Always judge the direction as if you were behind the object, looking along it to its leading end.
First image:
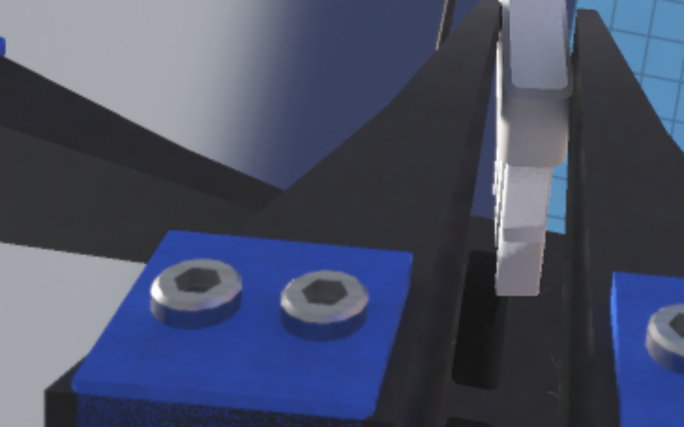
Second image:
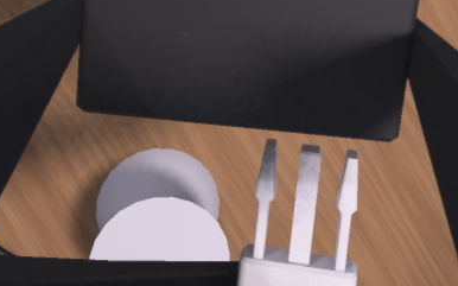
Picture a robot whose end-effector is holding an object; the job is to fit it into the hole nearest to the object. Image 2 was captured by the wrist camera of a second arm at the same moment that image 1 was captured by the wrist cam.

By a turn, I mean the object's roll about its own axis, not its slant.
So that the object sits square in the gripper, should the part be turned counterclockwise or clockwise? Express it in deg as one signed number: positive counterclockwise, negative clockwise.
-6
